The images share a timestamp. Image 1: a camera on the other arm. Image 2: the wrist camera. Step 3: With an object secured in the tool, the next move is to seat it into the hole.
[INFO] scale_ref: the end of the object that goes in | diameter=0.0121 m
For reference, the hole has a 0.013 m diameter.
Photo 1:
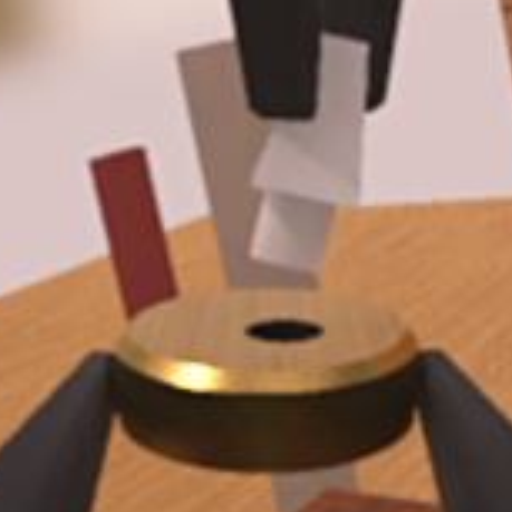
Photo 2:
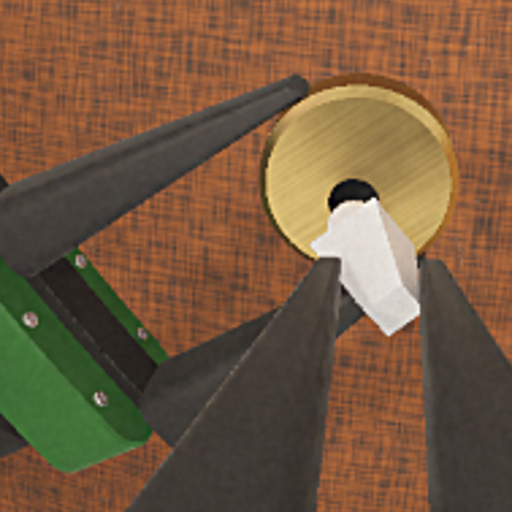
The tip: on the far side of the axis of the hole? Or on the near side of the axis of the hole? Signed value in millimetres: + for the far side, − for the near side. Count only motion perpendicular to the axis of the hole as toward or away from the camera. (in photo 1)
-0.1
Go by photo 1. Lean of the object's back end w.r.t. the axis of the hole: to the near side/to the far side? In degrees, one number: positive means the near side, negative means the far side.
-10
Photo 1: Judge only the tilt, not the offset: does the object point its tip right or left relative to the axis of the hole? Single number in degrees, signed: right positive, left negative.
-14
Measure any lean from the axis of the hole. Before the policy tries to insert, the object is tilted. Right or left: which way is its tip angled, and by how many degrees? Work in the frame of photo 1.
Left, 14 degrees
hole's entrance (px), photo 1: [284, 330]
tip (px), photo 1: [285, 264]
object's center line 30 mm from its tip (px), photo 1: [327, 90]
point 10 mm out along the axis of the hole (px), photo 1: [284, 274]
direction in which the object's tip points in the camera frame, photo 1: [-0.23, 0.97, 0.00]
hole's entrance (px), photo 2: [353, 202]
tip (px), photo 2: [351, 221]
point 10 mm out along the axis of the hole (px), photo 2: [351, 218]
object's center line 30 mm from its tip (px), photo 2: [384, 288]
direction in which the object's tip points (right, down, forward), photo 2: [-0.26, -0.34, 0.90]
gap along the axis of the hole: 11.7 mm
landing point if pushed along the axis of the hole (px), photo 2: [353, 203]
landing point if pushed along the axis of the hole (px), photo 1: [285, 331]
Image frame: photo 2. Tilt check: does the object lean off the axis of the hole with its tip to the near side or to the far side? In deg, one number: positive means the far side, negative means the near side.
-4
